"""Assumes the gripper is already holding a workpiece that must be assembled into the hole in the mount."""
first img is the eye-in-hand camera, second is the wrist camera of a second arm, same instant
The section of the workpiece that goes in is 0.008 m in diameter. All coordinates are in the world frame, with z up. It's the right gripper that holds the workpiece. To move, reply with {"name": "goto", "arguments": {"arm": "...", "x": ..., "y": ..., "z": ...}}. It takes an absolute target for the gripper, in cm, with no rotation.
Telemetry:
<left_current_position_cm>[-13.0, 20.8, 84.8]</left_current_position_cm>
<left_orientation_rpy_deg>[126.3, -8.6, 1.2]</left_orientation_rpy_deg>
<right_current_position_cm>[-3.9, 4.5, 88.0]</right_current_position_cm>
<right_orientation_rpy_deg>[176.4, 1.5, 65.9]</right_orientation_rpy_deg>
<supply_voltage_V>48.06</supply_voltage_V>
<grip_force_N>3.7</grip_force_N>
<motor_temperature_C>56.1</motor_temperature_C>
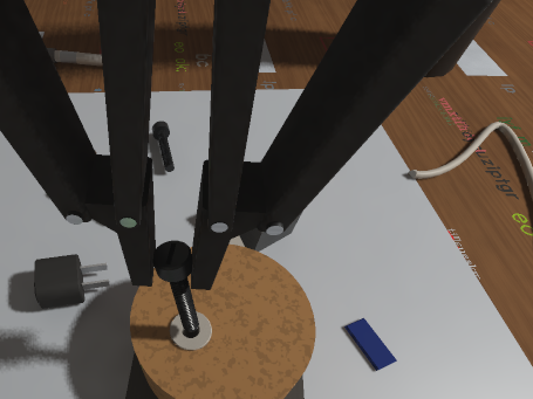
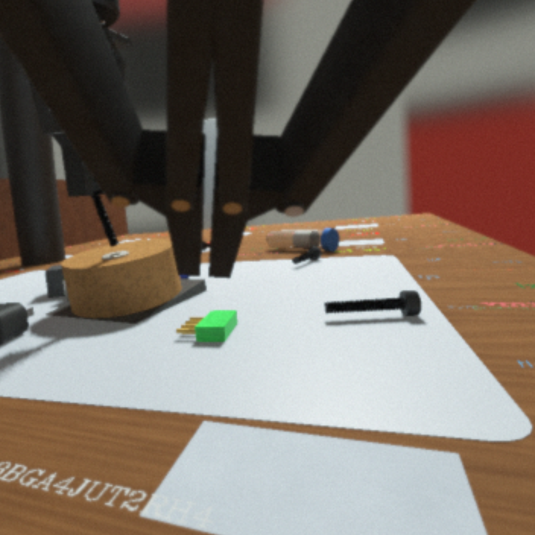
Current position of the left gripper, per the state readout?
[-13.0, 20.8, 84.8]

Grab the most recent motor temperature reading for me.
56.1 C

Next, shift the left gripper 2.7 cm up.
{"name": "goto", "arguments": {"arm": "left", "x": -13.0, "y": 20.8, "z": 87.5}}
